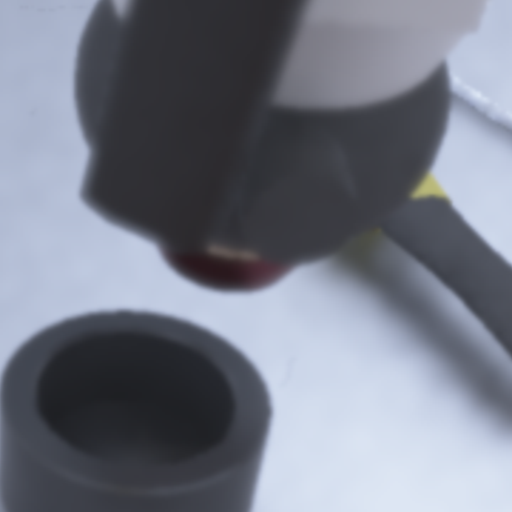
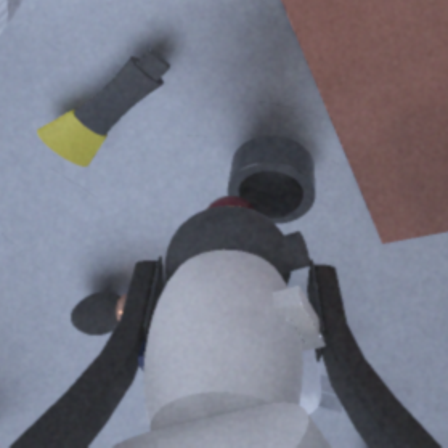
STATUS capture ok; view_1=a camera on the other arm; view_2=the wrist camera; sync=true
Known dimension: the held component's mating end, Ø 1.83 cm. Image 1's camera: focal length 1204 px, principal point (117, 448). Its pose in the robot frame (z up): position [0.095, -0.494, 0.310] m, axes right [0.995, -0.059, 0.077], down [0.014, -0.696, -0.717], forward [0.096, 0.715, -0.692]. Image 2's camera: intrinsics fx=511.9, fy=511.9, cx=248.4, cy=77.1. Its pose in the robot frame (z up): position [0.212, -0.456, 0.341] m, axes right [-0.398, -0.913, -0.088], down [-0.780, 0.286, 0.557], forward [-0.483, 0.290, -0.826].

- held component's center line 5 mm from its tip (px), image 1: (234, 203)
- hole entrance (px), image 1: (136, 391)
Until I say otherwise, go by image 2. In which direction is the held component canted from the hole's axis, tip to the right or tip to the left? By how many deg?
left, 5°
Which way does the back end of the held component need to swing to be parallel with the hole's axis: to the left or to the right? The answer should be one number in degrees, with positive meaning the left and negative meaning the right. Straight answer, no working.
+5
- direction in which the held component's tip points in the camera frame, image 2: [0.00, -0.50, 0.86]
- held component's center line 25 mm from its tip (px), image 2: (227, 290)
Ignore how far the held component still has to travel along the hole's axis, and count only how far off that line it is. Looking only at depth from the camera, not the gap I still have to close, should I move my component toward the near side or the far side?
Toward the far side.
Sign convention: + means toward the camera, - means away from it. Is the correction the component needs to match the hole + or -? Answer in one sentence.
The correction is -.
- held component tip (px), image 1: (225, 245)
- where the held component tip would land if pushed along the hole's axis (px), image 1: (209, 340)
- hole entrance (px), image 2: (270, 195)
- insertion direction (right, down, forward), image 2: [0.09, -0.56, 0.83]
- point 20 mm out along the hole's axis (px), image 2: (267, 251)
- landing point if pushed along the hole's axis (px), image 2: (235, 183)
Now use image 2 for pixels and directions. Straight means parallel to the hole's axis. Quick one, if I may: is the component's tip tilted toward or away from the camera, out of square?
Away
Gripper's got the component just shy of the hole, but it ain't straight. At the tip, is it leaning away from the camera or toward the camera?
Away
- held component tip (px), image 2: (231, 213)
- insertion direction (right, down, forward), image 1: [-0.08, 0.72, 0.69]
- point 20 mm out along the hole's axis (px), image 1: (157, 214)
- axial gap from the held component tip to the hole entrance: 12 mm
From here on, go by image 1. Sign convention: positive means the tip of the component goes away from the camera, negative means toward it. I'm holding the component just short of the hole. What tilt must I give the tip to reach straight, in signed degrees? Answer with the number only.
-6
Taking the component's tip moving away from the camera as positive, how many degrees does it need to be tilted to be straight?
-6°
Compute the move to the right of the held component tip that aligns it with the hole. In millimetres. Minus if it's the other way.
-6
